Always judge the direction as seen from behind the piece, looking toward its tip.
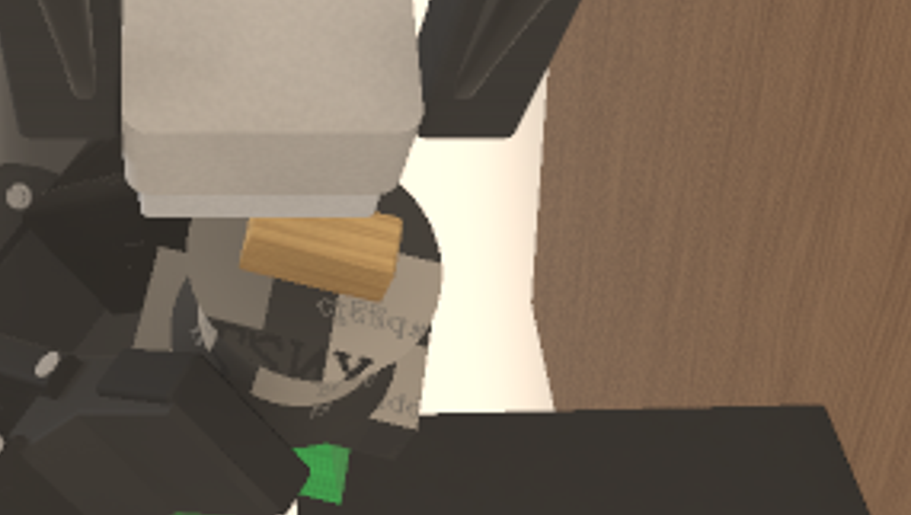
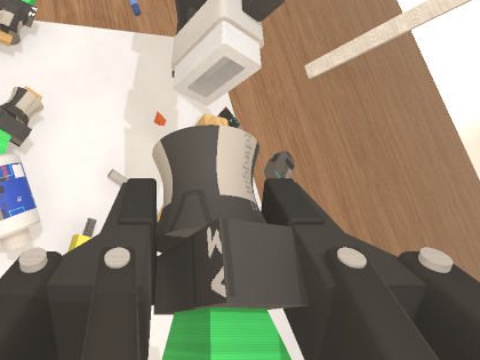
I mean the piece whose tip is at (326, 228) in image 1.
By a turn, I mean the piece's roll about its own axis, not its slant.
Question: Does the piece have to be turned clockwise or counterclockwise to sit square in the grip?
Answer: Counterclockwise
